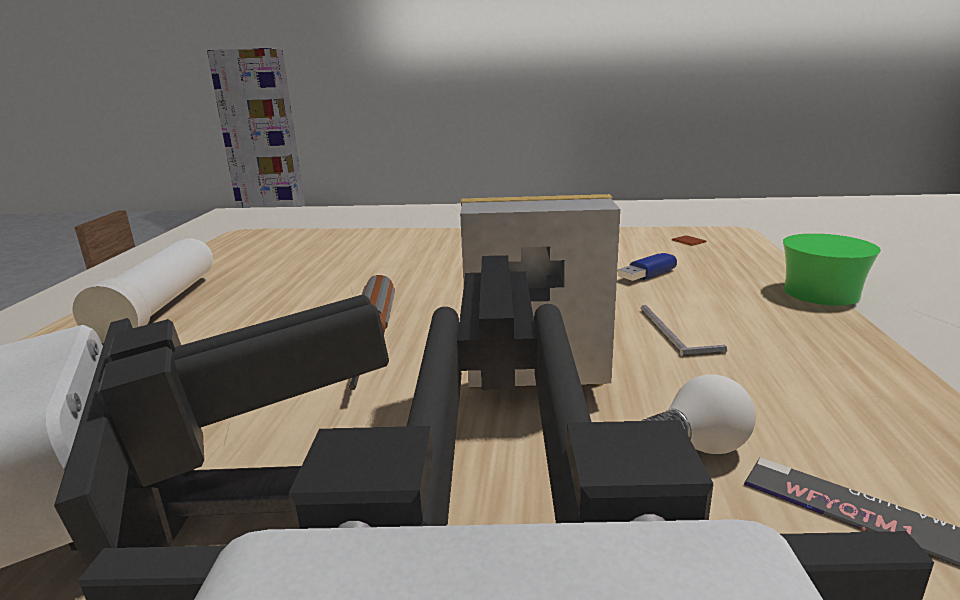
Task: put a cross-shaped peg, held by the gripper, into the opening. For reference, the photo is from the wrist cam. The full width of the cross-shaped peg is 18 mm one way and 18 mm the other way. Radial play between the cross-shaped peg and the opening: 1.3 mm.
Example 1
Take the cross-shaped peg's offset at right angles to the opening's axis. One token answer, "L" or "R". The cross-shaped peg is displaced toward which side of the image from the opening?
L

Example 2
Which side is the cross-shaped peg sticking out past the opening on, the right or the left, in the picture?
left

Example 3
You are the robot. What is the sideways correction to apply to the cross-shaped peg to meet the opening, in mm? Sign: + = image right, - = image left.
+13.2 mm

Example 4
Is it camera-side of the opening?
Yes.

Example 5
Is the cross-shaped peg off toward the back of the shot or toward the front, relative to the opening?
Toward the front

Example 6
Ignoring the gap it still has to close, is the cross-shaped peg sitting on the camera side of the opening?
Yes
